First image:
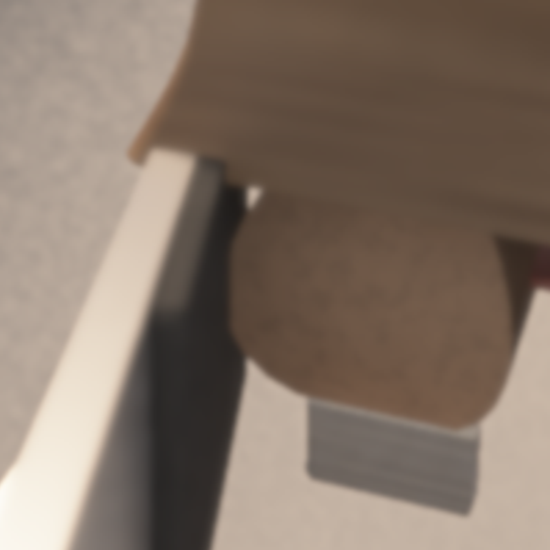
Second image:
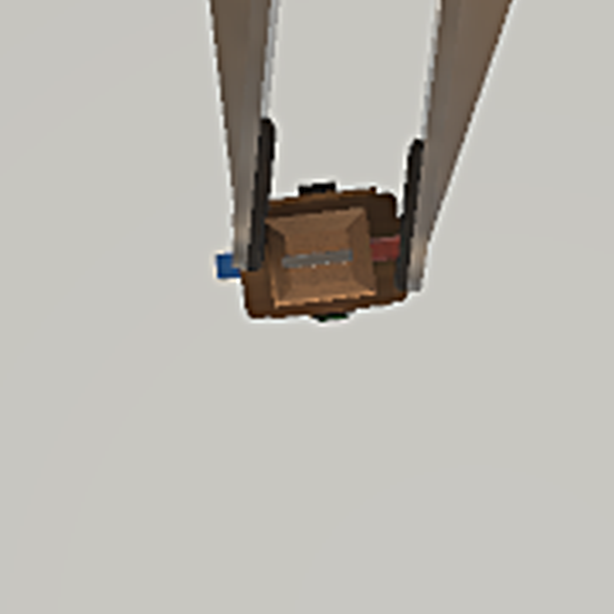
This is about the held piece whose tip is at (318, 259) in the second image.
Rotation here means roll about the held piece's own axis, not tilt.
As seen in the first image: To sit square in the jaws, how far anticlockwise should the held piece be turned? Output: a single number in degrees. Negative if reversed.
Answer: 14

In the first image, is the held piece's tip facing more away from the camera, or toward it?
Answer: Away

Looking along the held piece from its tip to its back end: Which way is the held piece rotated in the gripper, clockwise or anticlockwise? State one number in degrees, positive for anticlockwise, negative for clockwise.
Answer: 14

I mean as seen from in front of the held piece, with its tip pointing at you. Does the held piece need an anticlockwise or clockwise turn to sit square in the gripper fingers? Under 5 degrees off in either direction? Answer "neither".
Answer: Clockwise

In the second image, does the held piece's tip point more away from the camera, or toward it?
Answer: Toward

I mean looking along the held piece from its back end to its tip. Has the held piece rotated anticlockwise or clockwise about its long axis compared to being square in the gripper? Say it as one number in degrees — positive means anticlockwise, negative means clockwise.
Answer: -14
